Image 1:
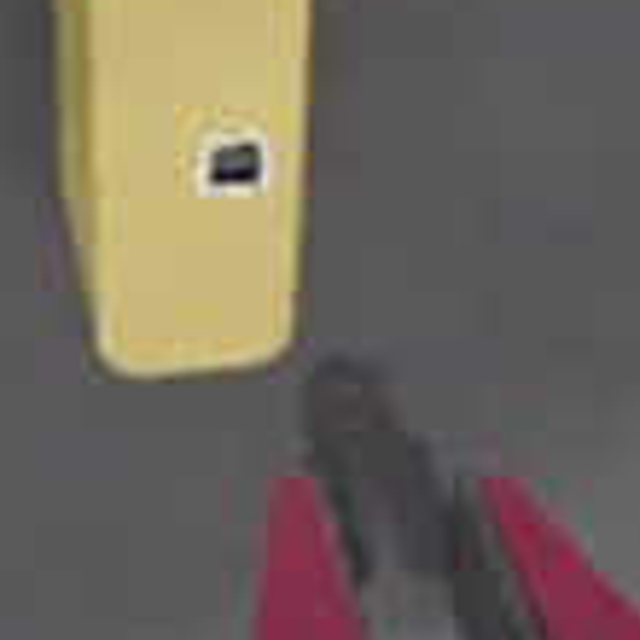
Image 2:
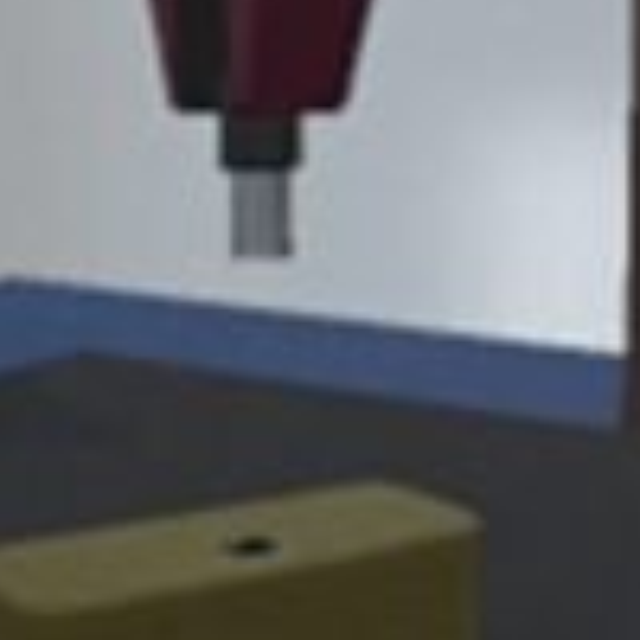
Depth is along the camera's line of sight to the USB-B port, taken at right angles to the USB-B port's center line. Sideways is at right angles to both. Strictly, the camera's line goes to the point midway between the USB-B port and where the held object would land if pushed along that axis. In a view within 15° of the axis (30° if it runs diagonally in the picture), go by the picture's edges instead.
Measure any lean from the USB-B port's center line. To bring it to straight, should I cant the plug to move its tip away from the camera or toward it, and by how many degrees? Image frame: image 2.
Tip away from the camera, 8°
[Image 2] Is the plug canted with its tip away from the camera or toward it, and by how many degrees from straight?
Tip toward the camera, 8°
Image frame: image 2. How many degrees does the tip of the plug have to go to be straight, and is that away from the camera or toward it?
8°, away from the camera
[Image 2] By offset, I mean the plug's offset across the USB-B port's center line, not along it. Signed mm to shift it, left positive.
2 mm
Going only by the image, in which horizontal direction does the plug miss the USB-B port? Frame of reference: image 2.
Rightward
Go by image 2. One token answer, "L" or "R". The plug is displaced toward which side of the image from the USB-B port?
R
